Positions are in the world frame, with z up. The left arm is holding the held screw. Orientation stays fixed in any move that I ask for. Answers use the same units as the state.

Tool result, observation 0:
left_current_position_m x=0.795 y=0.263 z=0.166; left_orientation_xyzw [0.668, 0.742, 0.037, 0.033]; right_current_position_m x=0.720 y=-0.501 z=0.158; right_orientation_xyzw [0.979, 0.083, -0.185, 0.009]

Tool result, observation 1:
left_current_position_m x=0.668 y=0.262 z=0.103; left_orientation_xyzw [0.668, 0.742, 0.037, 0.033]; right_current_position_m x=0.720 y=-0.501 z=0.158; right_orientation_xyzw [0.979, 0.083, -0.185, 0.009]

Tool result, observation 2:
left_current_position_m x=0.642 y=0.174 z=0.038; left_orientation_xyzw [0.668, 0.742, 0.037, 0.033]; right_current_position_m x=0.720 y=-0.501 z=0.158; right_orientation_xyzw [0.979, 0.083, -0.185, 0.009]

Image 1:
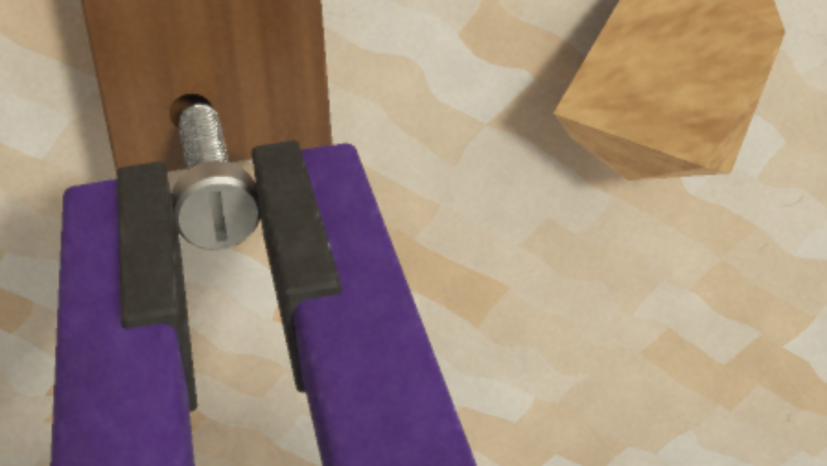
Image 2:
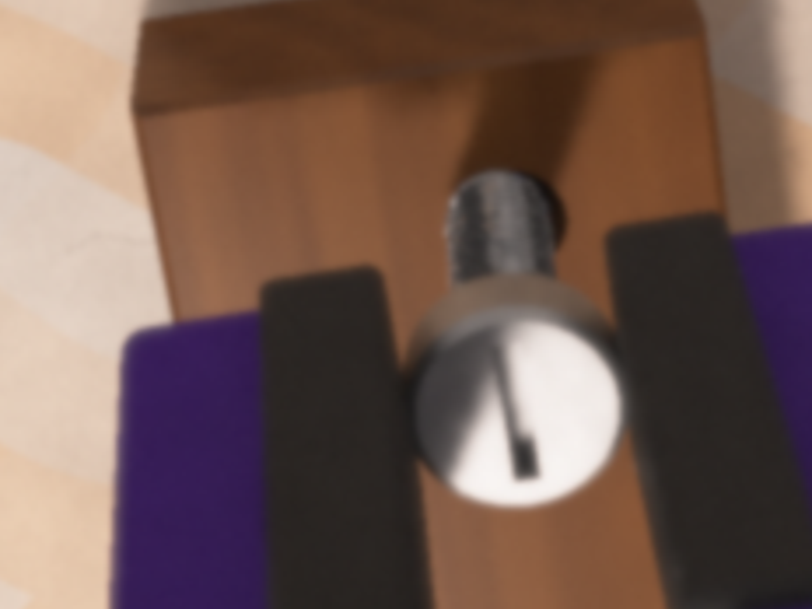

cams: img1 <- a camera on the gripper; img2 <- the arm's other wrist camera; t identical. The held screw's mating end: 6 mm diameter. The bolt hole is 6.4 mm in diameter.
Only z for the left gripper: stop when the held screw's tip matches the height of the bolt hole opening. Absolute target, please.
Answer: x=0.642 y=0.174 z=0.037
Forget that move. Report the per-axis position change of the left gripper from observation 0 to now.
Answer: x=-0.153 y=-0.089 z=-0.128
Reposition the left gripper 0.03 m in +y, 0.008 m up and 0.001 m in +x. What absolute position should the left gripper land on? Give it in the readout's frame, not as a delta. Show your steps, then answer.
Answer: Now at x=0.642 y=0.174 z=0.038
Move by x=0.001 y=0.030 z=0.008
x: 0.642 + 0.001 = 0.643
y: 0.174 + 0.030 = 0.204
z: 0.038 + 0.008 = 0.046
Answer: x=0.643 y=0.204 z=0.046
